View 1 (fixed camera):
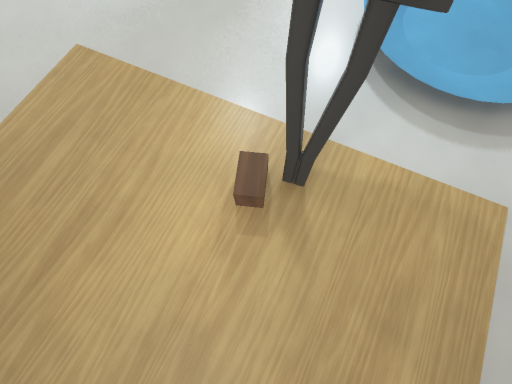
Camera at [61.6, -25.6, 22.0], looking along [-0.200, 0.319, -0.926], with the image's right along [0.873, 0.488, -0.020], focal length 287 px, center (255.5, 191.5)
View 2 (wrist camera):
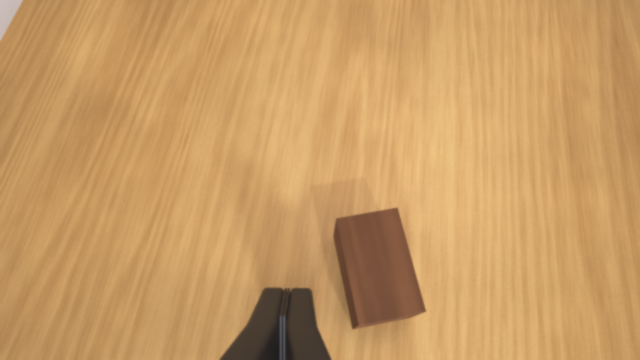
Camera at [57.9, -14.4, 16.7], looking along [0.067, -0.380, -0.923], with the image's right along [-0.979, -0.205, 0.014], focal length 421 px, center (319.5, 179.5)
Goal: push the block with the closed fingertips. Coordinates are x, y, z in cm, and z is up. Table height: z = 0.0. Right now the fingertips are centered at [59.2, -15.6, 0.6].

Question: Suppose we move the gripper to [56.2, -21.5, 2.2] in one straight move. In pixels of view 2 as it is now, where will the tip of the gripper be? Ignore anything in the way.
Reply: [398, 165]

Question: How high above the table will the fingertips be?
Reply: 2.2 cm

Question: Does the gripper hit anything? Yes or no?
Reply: Yes
